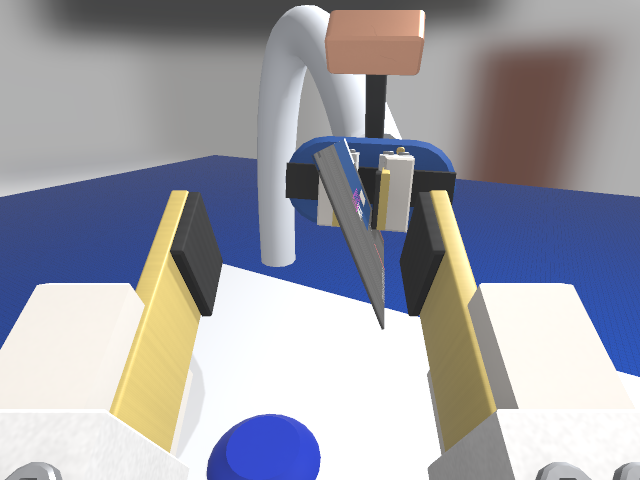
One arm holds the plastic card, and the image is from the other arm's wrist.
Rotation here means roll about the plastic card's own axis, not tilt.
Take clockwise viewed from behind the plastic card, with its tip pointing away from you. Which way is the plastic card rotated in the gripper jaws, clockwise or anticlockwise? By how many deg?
Clockwise, 25°
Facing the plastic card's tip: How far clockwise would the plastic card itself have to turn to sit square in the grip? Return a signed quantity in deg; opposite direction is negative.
25
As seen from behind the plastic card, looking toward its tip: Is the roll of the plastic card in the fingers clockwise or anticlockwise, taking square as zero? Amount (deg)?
Clockwise, 25°
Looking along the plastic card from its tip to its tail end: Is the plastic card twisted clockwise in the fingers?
No
